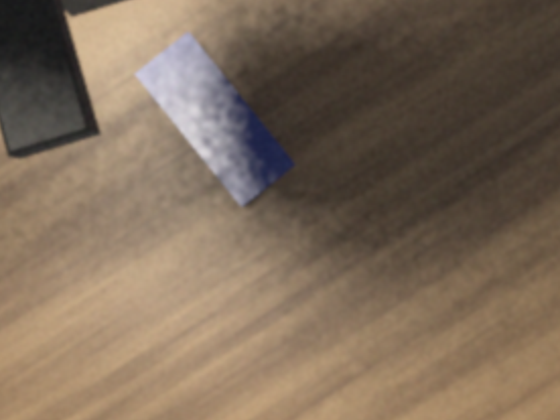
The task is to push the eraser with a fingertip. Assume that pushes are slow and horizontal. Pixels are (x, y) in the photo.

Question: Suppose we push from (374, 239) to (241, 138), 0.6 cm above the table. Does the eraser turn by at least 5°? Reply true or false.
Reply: false
